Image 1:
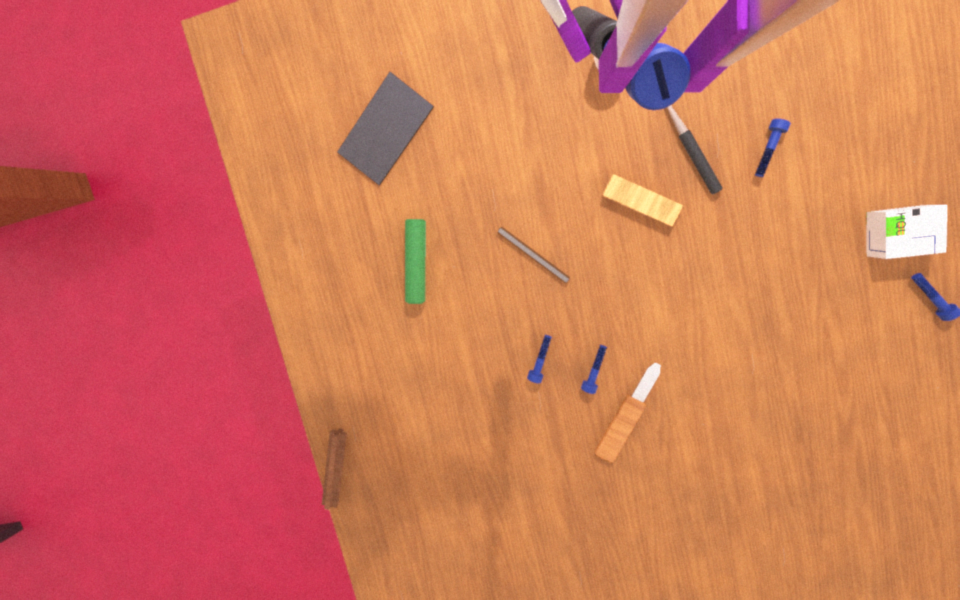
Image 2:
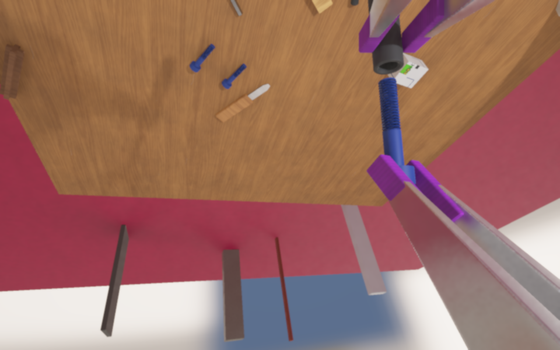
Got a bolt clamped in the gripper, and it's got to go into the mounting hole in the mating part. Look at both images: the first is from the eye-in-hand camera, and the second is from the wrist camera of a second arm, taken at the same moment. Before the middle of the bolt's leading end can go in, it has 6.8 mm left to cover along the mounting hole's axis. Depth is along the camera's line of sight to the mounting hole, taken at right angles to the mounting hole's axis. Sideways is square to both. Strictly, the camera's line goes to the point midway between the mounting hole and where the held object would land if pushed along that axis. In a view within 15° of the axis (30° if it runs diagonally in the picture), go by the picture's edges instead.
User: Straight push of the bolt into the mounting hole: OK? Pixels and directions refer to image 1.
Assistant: Not yet. Move the bolt 1.3 mm right. Then push it straight in.
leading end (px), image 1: [615, 49]
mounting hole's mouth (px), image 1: [614, 44]
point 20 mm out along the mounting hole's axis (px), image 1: [629, 54]
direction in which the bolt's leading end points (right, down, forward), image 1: [-0.02, -0.59, 0.81]
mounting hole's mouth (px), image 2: [388, 67]
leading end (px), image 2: [387, 81]
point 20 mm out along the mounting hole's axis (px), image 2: [392, 109]
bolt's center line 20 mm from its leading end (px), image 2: [390, 123]
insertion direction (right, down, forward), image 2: [-0.02, -0.99, 0.16]
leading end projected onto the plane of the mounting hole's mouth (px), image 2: [385, 67]
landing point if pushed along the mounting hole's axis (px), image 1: [610, 45]
